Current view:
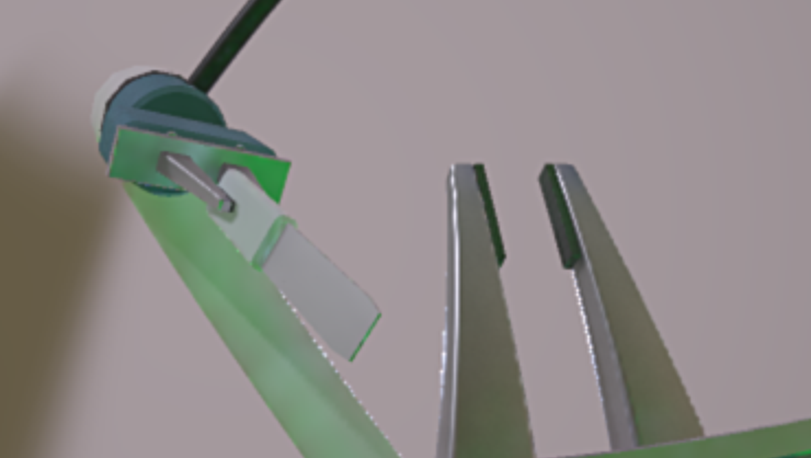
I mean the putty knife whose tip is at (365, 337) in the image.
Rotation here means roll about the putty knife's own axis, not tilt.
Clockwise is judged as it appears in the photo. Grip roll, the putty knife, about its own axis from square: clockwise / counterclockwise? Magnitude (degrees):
clockwise, 15 degrees
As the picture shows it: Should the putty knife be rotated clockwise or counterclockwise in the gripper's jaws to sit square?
counterclockwise
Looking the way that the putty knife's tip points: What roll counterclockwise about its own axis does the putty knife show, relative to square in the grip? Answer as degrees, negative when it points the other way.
15
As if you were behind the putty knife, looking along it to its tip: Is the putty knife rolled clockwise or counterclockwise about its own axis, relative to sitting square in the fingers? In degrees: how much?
counterclockwise, 15 degrees
